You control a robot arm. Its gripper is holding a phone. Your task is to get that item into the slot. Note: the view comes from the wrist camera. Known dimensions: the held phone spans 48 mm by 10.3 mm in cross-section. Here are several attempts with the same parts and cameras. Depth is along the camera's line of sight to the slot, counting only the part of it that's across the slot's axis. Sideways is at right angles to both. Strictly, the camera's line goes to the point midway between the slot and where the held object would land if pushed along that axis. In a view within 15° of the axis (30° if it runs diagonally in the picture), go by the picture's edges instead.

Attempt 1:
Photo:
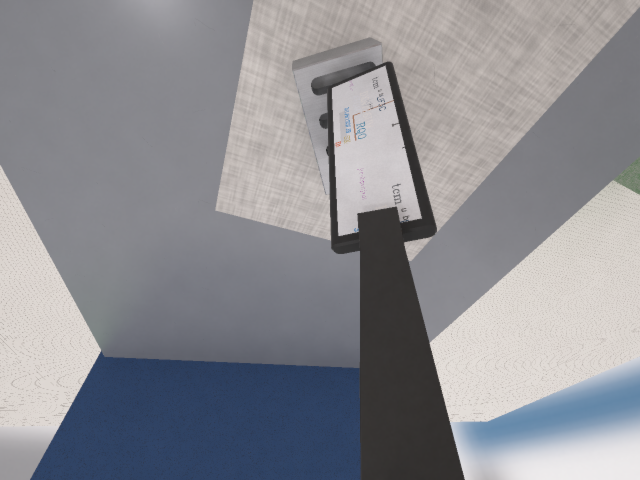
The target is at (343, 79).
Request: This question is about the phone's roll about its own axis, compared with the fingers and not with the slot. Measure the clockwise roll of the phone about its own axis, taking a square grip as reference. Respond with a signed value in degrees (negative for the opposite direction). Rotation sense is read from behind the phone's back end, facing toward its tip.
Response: -6

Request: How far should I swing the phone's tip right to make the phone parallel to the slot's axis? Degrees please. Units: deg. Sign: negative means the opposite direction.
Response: -4

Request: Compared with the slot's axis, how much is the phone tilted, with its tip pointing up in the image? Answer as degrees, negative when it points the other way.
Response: 18
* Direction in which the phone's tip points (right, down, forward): [0.00, -0.87, 0.50]

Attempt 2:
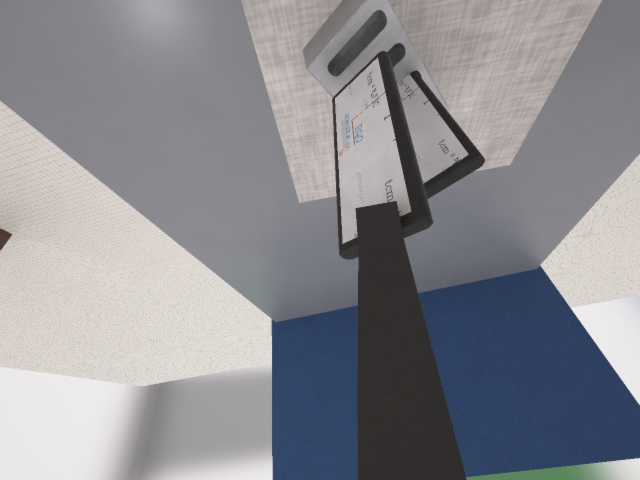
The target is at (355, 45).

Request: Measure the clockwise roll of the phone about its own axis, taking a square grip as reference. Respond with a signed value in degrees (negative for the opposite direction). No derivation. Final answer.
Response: -29

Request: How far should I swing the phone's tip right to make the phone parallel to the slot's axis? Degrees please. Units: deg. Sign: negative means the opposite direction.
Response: -9

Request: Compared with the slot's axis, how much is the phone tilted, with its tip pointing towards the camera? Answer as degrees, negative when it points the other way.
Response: 2
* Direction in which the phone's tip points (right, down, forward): [0.00, -0.87, 0.50]

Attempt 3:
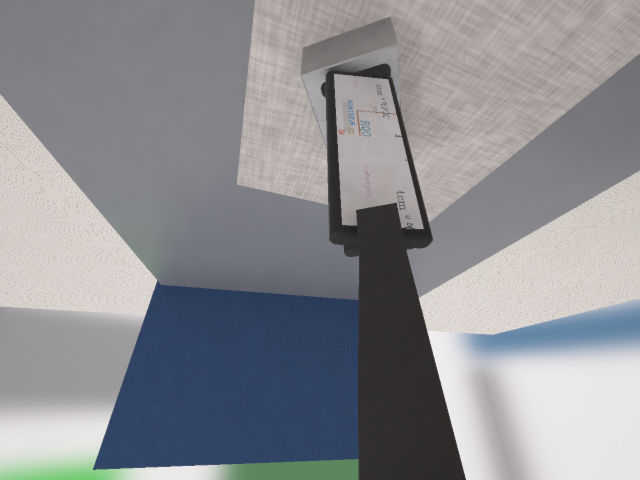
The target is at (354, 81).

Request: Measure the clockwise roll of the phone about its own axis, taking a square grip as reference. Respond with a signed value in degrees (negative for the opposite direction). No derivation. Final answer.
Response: 23

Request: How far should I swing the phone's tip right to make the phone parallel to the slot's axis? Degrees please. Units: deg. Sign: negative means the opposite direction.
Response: 0

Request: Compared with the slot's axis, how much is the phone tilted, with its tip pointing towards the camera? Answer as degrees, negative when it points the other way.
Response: 1
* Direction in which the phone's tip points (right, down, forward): [0.00, -0.87, 0.50]

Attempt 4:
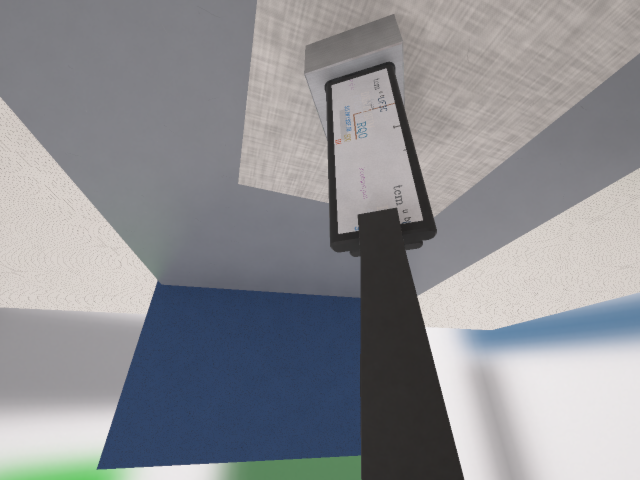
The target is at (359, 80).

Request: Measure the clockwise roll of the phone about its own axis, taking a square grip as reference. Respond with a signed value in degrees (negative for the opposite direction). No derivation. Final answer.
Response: 0

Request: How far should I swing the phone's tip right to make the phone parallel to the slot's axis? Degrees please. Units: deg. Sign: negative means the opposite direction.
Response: 0

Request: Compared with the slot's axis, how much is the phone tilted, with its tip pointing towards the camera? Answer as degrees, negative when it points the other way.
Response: 0
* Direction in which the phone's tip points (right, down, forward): [0.00, -0.87, 0.50]

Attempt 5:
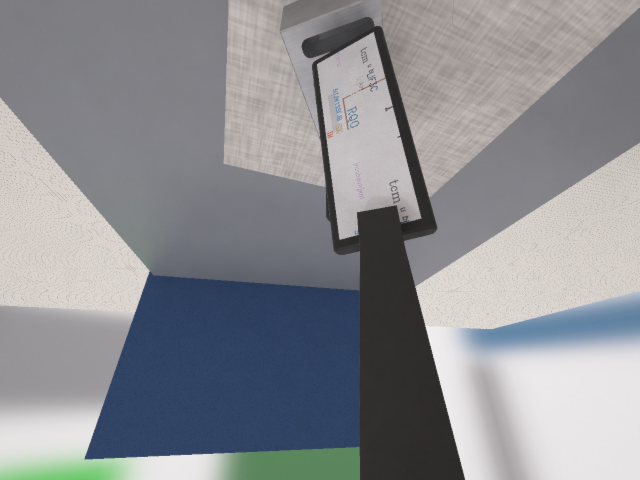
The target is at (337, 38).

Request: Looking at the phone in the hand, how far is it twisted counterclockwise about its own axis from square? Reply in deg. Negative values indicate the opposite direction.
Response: 10

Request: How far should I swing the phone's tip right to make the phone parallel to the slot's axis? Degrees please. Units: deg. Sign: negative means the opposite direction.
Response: 4

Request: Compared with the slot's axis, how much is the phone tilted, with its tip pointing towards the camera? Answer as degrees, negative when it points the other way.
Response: 10
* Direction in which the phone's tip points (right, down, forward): [-0.09, -0.93, 0.36]

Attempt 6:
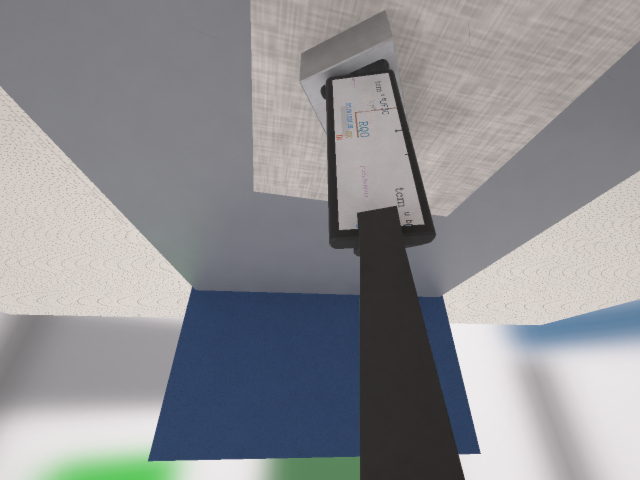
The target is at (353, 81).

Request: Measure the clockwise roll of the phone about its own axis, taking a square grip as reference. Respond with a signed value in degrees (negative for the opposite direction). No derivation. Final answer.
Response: 10

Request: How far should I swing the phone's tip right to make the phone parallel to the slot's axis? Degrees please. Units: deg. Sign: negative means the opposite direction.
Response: 0

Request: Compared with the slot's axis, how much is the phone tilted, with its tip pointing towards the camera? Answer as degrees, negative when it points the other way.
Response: 0
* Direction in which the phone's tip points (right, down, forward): [0.00, -0.87, 0.50]

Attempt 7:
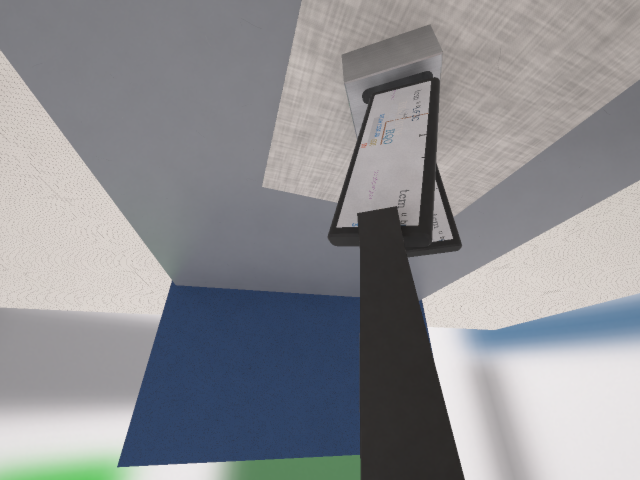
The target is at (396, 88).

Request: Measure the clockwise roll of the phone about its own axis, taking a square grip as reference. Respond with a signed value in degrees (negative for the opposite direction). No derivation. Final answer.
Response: -7

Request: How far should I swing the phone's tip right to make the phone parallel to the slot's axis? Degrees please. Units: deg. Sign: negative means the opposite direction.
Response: -12

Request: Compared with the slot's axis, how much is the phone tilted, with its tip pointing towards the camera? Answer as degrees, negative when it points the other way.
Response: -9
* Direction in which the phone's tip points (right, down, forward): [0.26, -0.82, 0.52]

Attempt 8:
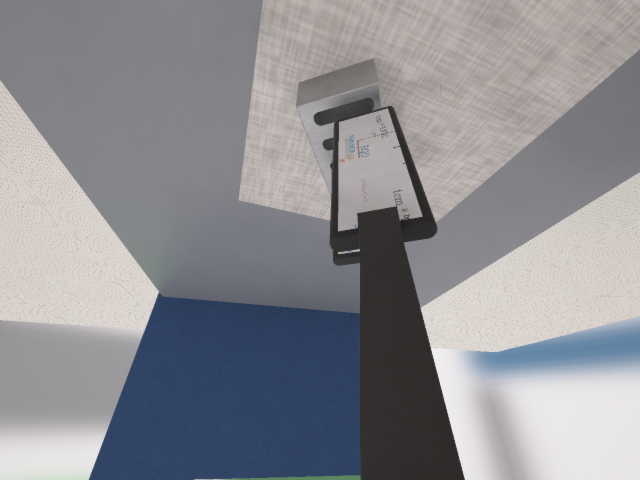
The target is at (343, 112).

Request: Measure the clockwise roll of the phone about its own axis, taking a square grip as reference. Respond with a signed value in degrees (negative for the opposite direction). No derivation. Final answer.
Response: 0

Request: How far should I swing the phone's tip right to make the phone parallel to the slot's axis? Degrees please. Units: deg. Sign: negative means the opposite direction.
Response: 0

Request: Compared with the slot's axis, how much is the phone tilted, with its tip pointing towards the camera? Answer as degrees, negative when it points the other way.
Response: -10
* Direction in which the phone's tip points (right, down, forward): [0.05, -0.73, 0.68]
